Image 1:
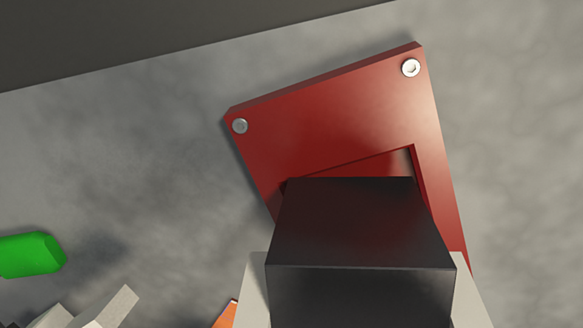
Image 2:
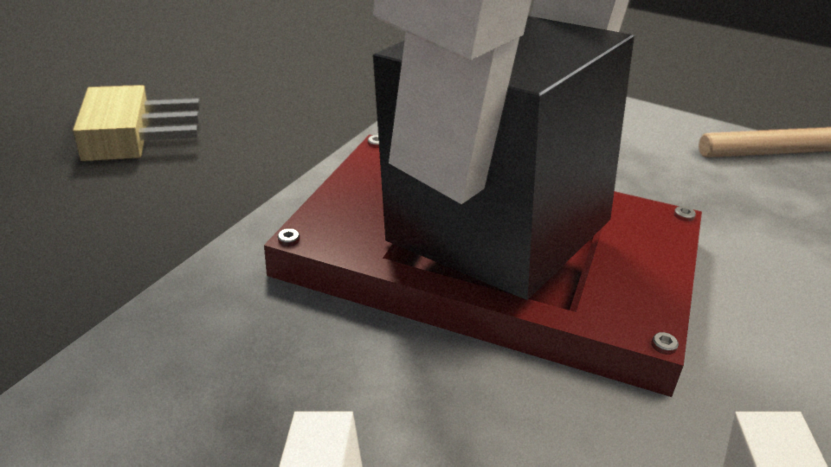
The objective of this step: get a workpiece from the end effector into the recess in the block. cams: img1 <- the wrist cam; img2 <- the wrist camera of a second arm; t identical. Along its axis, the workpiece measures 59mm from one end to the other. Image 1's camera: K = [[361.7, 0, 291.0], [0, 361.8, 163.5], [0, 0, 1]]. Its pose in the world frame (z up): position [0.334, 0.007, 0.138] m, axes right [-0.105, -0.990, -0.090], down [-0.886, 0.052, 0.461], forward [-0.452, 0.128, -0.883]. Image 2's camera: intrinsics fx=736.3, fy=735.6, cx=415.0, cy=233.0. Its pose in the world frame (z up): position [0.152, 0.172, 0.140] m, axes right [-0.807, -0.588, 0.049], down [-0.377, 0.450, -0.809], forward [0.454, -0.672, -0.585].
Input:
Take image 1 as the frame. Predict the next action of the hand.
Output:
Tilt the workpiece's tail end 6° away from the camera, pivoting on its leading end. Twist it 17° counterclockwise, as seen from its tail end. Move the workpiece 6.1 mm right. Then guide it straight in.

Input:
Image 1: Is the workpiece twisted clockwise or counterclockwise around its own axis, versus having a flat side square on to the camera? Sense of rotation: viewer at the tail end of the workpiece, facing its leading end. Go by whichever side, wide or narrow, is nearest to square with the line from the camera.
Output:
Clockwise
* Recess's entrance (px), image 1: (362, 219)
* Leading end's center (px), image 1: (349, 228)
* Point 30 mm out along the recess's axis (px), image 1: (368, 267)
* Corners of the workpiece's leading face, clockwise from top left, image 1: (289, 176), (411, 175), (404, 276), (295, 273)
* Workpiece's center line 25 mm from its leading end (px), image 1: (351, 264)
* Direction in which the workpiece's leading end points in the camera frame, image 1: [0.11, -0.37, 0.92]
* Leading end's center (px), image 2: (499, 231)
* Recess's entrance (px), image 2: (502, 230)
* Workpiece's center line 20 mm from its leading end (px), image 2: (501, 174)
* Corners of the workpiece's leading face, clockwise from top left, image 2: (385, 241), (477, 177), (610, 220), (527, 301)
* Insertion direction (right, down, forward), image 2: [-0.05, 0.81, 0.59]
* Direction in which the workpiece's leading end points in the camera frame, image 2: [0.03, 0.84, 0.54]
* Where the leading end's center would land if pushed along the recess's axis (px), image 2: (497, 241)
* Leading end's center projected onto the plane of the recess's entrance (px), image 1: (348, 223)
